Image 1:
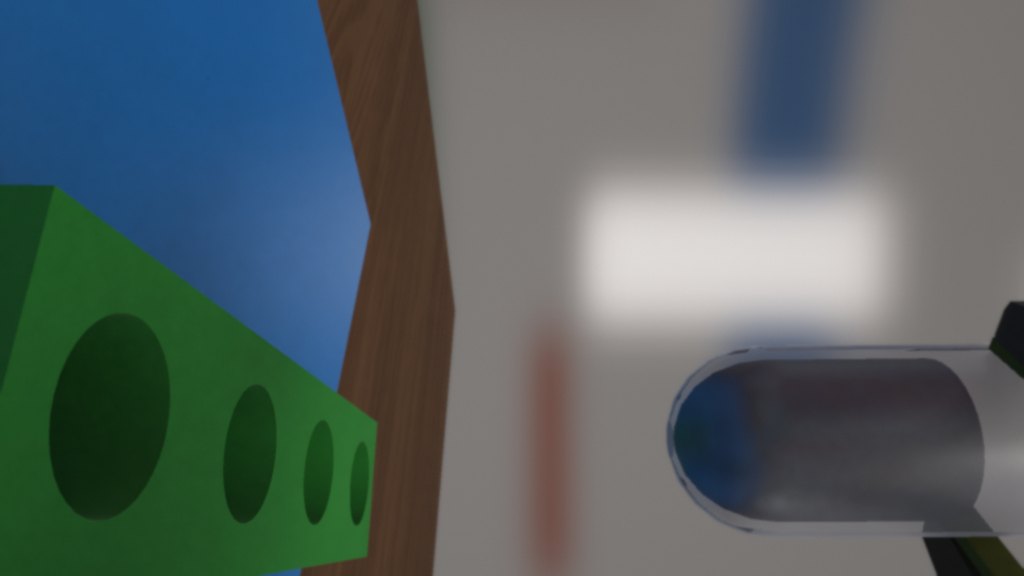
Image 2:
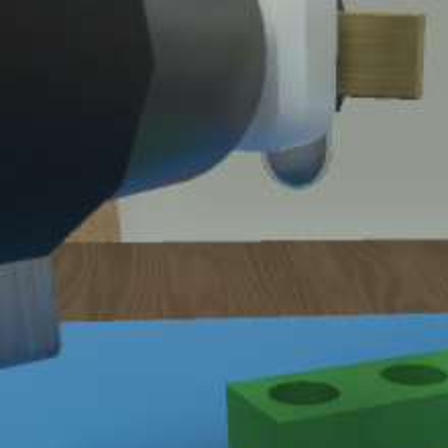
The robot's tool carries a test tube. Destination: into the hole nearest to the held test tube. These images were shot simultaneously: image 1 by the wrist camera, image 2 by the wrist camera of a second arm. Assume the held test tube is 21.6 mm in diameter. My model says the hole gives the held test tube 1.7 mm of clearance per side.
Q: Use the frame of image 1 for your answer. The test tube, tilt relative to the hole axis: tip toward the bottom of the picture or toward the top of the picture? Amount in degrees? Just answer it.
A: 1 degree down
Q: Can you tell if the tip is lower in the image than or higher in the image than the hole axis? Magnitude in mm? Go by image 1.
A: 2.3 mm lower
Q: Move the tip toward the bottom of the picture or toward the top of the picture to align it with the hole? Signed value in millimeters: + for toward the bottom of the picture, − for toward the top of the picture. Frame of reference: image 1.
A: -2.3
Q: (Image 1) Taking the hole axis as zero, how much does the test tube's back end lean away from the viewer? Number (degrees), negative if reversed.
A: -1
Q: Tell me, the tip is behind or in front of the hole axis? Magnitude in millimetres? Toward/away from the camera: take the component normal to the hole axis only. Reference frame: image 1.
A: 3.0 mm in front
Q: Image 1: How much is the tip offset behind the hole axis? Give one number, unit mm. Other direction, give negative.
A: -3.0
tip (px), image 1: (669, 439)
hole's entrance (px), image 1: (118, 413)
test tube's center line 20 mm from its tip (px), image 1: (843, 438)
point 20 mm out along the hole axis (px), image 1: (279, 415)
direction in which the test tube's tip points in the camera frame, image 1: [-1.00, 0.01, 0.03]
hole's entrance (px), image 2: (303, 392)
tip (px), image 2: (297, 188)
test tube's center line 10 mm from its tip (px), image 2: (296, 153)
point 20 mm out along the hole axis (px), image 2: (303, 335)
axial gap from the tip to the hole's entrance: 67.1 mm
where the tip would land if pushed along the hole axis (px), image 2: (300, 396)
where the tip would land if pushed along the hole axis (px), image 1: (101, 433)
